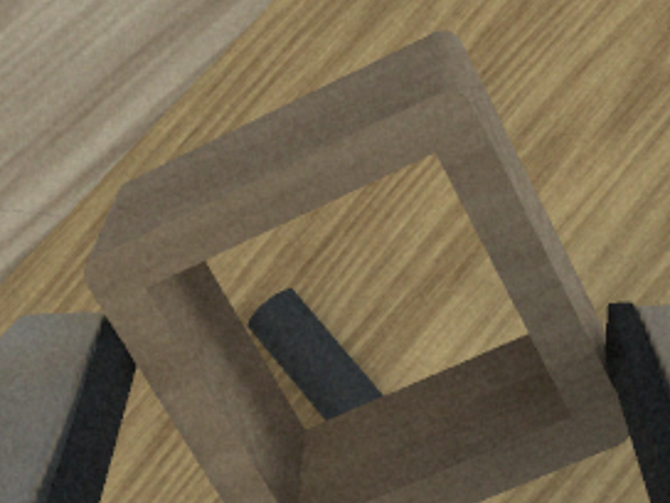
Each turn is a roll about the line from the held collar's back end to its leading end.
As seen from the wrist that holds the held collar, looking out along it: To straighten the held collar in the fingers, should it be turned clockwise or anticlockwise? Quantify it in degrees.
26° clockwise

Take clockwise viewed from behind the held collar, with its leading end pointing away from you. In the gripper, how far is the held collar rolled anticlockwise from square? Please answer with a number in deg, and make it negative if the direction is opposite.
26

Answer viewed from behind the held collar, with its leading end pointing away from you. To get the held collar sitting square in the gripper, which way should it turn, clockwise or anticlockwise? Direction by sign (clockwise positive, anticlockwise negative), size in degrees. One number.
26

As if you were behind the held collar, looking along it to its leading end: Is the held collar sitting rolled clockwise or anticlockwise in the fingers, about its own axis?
Anticlockwise
